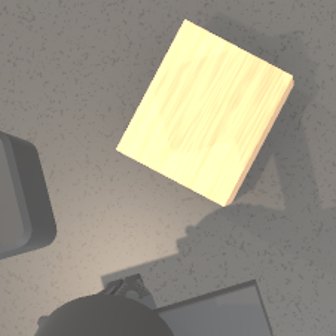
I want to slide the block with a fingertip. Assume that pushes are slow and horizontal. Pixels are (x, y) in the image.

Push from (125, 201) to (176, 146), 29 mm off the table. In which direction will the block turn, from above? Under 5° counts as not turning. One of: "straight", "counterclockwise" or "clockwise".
straight
